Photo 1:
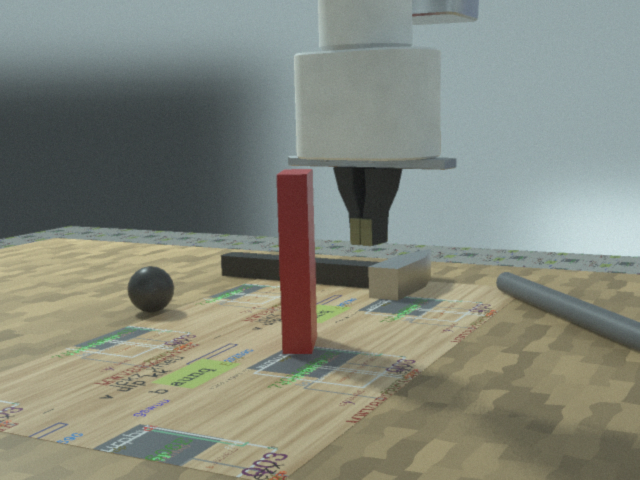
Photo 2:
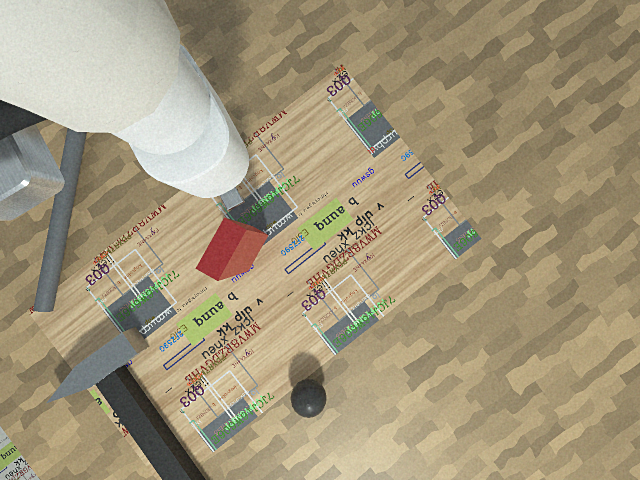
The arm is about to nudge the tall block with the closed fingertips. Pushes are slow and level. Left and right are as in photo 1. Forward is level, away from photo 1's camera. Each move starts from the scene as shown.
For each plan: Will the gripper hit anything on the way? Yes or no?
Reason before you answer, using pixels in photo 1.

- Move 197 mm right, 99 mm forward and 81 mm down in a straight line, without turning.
Path of the gripper's tip: (369, 243) to (628, 322)
Height above the table: 84 mm to 3 mm
After 190 mm, a finger hits the rod at (600, 308).
Answer: Yes

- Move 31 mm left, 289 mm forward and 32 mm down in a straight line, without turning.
Path of the gripper's tip: (369, 243) to (320, 229)
Height above the table: 84 mm to 52 mm
After 67 mm, the body of the gripper hits the tall block at (284, 169).
Answer: Yes

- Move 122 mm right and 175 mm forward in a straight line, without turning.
Path of the gripper's tip: (369, 243) to (507, 205)
Height above the table: 84 mm to 84 mm
Nothing is in the way.
Answer: No
